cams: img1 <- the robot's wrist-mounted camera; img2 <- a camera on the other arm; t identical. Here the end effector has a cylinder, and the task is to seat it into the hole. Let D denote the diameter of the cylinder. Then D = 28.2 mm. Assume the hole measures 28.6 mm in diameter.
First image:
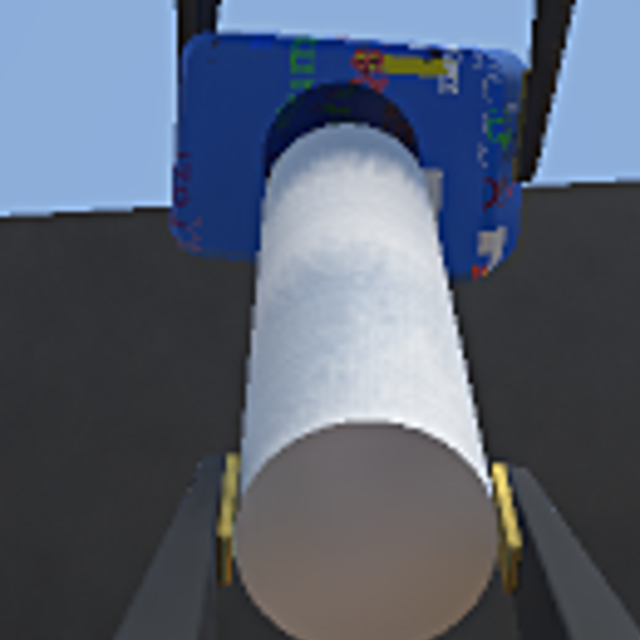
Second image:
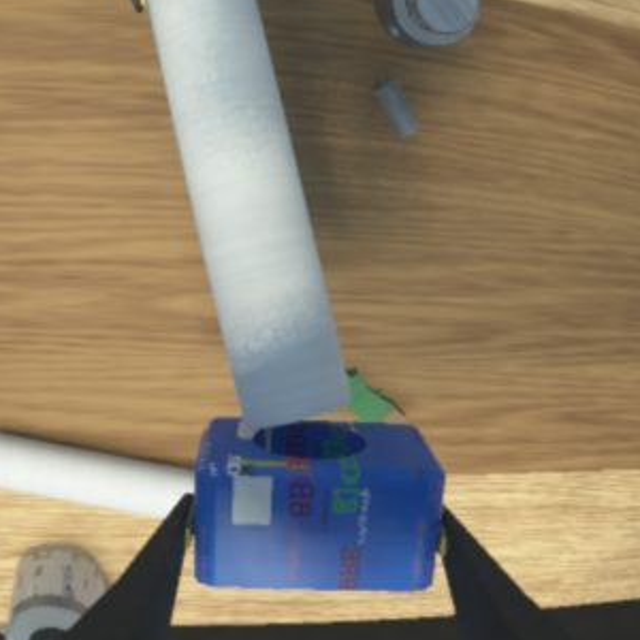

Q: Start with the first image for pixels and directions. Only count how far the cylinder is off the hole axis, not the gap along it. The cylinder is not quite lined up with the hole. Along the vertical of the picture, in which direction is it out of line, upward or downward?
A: Downward
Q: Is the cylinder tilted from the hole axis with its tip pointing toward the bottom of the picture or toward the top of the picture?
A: up
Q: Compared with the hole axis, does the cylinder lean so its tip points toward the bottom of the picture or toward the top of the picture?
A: up
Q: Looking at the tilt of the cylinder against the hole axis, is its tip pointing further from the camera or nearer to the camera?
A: further
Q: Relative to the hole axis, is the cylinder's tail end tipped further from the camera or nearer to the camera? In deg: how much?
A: nearer, 11 degrees
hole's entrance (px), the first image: (340, 163)
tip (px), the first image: (346, 203)
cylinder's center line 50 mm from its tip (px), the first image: (352, 301)
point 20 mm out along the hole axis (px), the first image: (309, 171)
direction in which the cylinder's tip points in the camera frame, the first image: [-0.02, -0.31, 0.95]
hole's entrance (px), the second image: (309, 440)
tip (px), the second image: (298, 414)
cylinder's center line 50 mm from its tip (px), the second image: (253, 223)
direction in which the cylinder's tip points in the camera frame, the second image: [0.23, 0.97, 0.11]
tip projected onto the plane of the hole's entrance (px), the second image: (297, 431)
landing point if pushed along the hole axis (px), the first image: (353, 201)
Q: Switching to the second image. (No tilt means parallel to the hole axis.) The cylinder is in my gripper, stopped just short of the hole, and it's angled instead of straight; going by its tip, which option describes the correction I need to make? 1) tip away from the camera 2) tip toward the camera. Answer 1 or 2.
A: 1
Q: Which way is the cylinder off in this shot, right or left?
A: It's off to the left.
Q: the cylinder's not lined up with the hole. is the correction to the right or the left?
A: to the right
